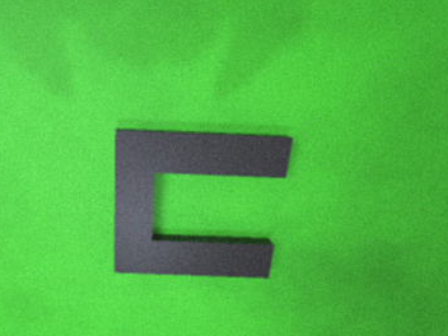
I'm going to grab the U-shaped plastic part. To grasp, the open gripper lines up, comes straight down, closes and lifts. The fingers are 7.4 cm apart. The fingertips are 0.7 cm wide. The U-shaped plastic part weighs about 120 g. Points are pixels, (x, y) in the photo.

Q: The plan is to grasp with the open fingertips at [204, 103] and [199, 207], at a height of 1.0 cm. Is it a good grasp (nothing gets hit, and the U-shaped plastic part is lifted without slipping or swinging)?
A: Yes
